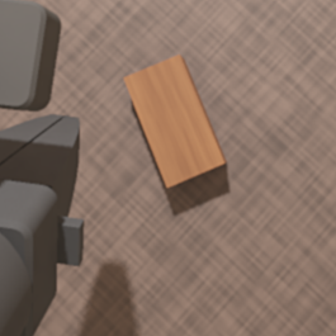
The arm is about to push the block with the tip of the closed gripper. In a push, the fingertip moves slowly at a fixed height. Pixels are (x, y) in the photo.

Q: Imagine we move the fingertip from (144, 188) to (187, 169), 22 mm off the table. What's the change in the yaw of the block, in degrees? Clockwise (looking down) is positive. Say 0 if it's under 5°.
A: -24
